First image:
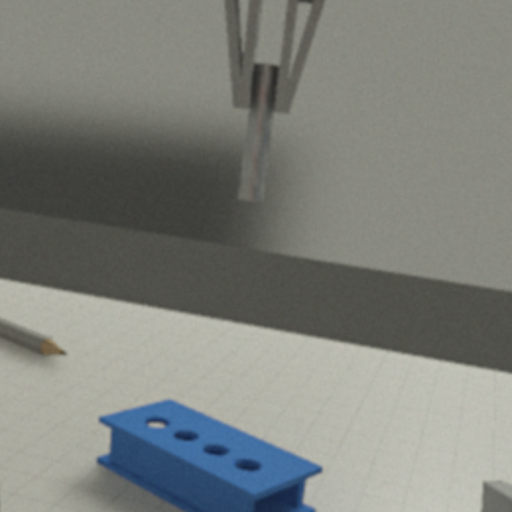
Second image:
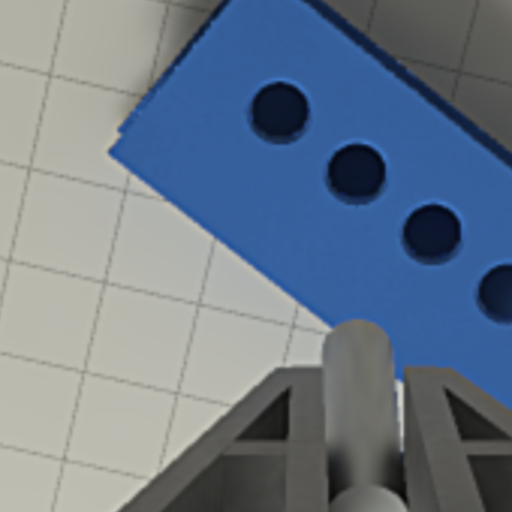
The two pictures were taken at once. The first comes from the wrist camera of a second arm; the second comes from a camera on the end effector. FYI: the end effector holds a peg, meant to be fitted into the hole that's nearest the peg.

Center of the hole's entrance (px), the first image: (215, 449)
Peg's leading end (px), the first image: (250, 200)
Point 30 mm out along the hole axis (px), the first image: (226, 349)
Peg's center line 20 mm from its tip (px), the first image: (260, 119)
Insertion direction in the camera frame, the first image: [-0.11, 0.94, 0.33]
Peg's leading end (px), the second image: (357, 352)
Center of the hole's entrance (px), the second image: (357, 172)
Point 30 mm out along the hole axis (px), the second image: (363, 235)
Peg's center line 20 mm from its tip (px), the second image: (362, 449)
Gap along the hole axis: 70.6 mm
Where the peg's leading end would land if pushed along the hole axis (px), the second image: (343, 172)
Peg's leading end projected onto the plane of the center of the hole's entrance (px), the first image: (221, 450)

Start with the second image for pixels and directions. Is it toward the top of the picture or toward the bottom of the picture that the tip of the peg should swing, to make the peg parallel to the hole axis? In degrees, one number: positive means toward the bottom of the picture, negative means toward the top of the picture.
4.1

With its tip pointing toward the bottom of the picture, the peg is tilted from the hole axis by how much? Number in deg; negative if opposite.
-4.1

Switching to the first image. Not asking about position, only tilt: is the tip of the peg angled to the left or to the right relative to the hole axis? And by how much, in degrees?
Left, 0.2°
